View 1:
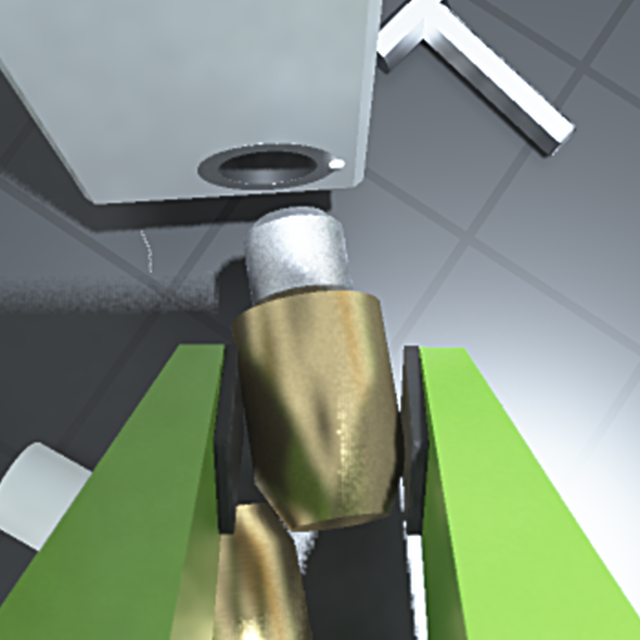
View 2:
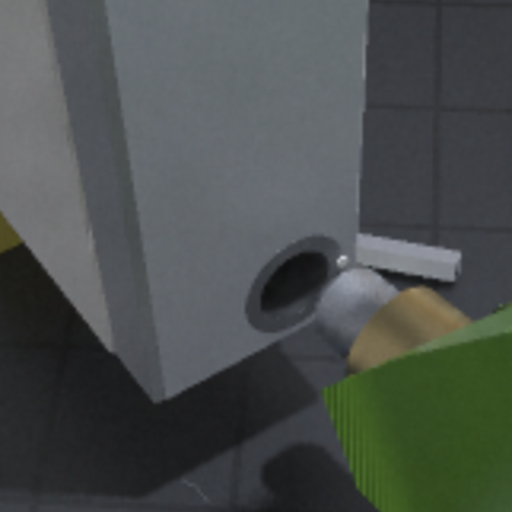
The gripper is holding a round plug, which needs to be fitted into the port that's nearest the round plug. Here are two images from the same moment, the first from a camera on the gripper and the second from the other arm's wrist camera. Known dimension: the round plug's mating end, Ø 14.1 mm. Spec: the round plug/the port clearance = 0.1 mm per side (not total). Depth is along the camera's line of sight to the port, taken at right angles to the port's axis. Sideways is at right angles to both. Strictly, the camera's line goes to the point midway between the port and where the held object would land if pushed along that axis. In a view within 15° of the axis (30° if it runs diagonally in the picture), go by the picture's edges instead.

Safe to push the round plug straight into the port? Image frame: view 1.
No. Swing the round plug's rear end 5° left and 4° to the far side, pivoting on its leading end. Move the round plug 0.3 cm left and 0.3 cm to the far side. Then slide it straight in.
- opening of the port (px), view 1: [267, 167]
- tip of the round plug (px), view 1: [290, 220]
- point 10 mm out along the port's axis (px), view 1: [272, 235]
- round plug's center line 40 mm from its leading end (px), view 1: [336, 501]
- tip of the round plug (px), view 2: [337, 298]
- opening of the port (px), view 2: [294, 285]
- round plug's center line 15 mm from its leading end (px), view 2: [398, 347]
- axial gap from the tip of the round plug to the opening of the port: 0.9 cm
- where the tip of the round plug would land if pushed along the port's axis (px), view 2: [307, 265]
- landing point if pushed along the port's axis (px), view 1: [286, 159]
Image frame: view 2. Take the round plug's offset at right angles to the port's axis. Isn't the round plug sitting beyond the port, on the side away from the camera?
No
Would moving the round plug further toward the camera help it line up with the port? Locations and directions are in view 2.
No
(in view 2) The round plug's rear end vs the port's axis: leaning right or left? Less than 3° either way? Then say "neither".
right
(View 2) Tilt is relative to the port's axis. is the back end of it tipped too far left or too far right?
right
